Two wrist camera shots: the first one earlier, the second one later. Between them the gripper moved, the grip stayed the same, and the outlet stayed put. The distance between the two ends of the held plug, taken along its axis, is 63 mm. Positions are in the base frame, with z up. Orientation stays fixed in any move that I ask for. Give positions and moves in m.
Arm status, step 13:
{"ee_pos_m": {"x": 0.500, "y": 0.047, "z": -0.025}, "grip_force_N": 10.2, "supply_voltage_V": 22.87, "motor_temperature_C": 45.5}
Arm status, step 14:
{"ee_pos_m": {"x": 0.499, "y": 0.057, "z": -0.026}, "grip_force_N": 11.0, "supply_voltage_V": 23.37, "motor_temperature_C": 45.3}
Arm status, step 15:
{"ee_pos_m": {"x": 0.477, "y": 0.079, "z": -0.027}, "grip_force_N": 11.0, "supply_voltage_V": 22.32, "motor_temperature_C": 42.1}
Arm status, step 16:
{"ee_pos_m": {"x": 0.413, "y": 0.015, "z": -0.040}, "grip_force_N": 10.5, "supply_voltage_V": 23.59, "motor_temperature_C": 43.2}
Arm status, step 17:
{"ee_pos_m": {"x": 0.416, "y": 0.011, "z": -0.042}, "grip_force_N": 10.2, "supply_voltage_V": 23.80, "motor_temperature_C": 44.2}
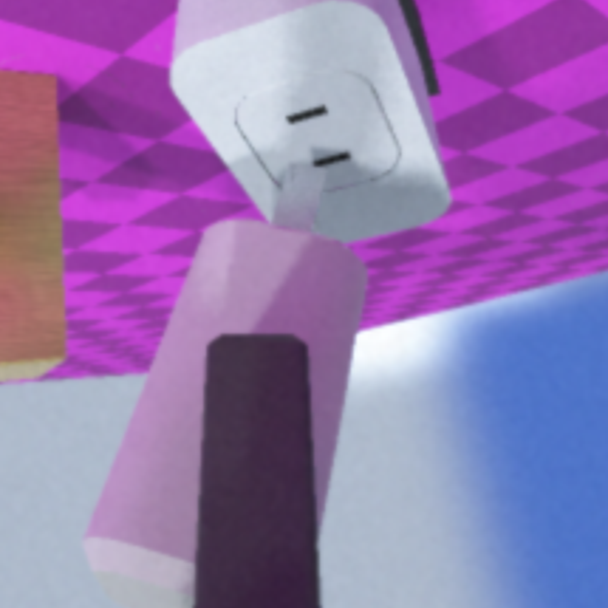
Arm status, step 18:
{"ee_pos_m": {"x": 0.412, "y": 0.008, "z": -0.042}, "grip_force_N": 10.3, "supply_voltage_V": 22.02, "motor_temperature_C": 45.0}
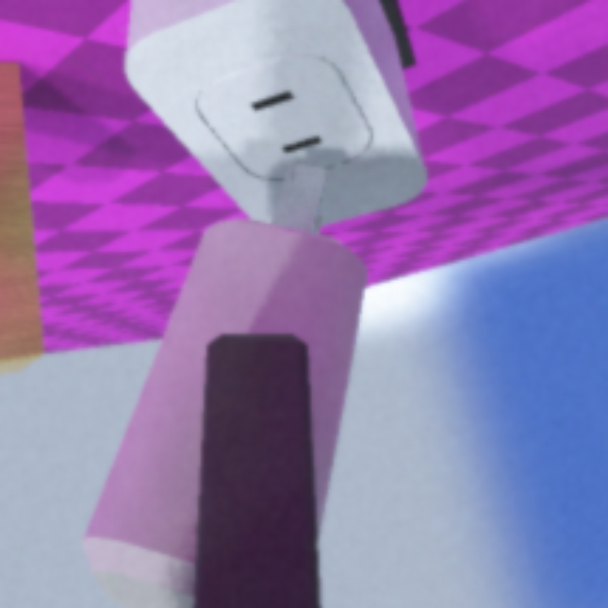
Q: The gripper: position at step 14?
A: {"x": 0.499, "y": 0.057, "z": -0.026}
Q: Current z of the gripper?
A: -0.042 m
